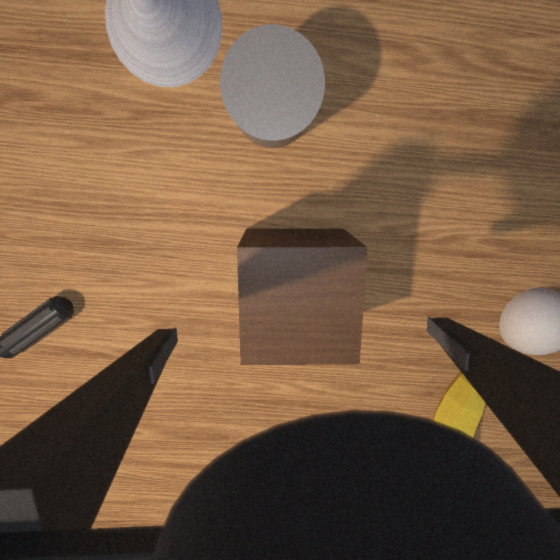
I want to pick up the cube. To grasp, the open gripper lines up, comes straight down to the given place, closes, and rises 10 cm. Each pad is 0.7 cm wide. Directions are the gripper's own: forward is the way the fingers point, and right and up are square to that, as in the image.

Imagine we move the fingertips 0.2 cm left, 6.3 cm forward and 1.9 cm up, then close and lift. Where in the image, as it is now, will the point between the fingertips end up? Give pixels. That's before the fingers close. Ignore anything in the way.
[290, 255]

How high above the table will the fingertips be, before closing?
2.4 cm

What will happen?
It's held firmly, and lifts cleanly.
